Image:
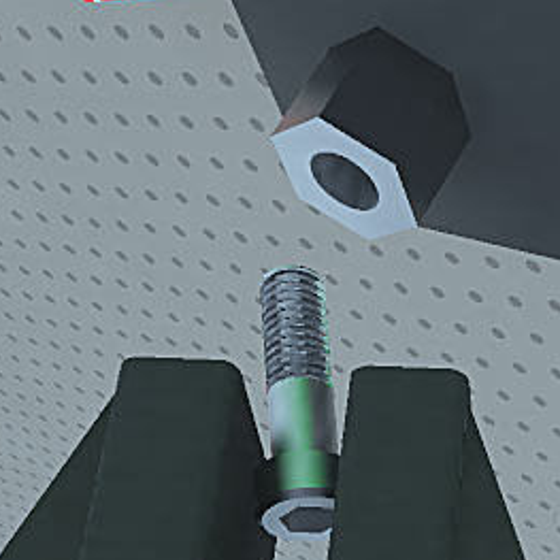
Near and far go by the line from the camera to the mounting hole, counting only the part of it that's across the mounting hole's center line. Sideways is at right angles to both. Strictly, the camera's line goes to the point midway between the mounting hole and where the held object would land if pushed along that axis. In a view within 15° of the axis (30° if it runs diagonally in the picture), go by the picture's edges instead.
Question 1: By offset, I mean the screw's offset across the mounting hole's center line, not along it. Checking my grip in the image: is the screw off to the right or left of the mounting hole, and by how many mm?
Right, 0.8 mm

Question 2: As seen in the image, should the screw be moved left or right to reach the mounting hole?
Left

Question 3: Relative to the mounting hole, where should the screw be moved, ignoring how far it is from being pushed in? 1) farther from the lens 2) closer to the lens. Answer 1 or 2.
1

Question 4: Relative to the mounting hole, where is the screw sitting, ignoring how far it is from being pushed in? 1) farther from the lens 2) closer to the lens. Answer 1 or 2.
2

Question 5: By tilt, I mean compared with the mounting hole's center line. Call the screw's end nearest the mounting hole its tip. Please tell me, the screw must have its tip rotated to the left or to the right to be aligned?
To the right.

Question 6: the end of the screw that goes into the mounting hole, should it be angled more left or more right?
right
